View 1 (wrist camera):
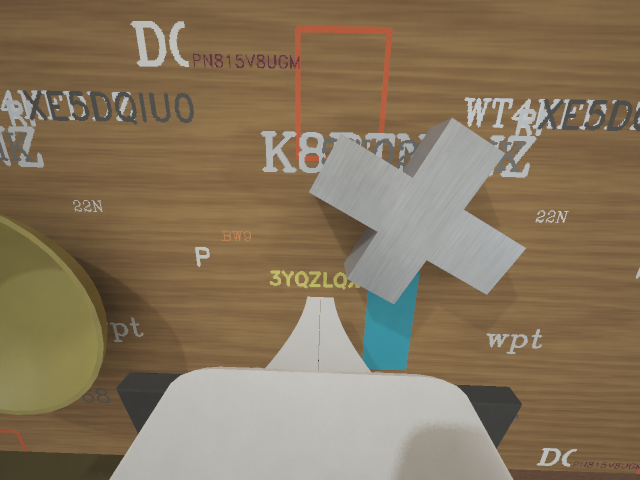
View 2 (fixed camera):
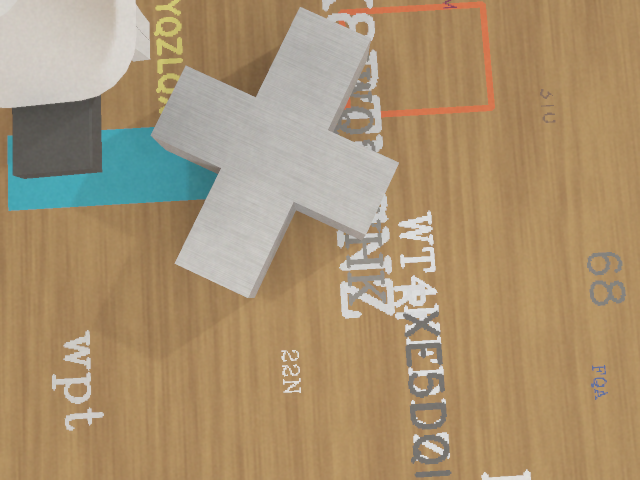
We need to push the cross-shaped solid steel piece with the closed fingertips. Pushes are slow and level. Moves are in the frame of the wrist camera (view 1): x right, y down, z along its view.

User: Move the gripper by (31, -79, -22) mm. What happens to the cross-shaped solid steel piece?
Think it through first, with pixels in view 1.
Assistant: The push goes from (320, 301) to (389, 138).
In view 1, it goes mostly up.
The center of mass is at (411, 217).
The push's line passes left of the center of mass.
Pushing up, left of the center of mass, turns it clockwise.
Answer: It slides, and turns clockwise by about 55° (seen from above).

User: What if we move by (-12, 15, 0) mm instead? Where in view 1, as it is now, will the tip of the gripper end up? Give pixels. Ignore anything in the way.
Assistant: (298, 329)

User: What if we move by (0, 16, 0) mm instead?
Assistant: (320, 329)
